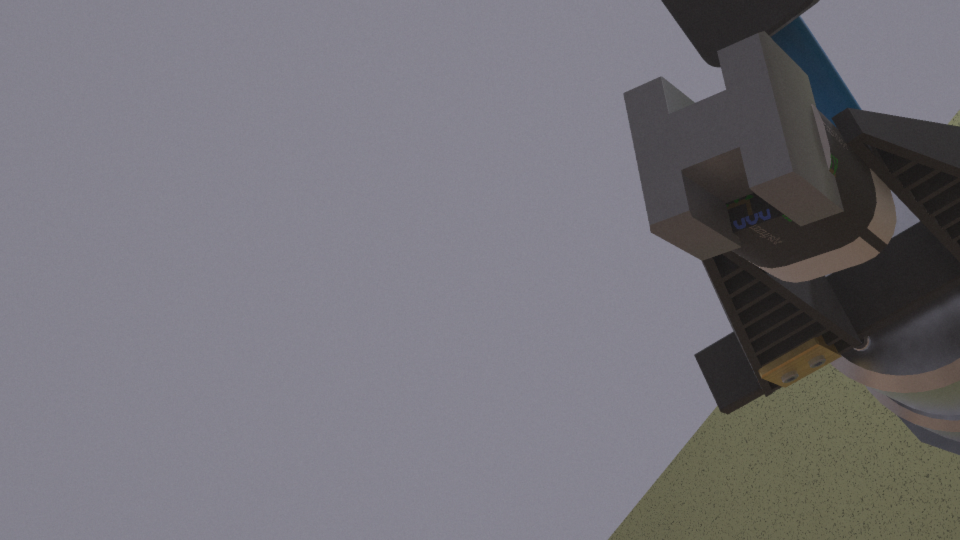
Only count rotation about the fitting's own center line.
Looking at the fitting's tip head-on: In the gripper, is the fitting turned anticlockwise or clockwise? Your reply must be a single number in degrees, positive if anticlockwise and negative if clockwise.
-14
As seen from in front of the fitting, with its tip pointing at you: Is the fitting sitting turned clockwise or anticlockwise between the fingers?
Clockwise
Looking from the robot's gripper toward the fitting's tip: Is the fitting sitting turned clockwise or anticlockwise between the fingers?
Anticlockwise
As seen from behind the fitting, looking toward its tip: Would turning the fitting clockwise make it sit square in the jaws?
Yes
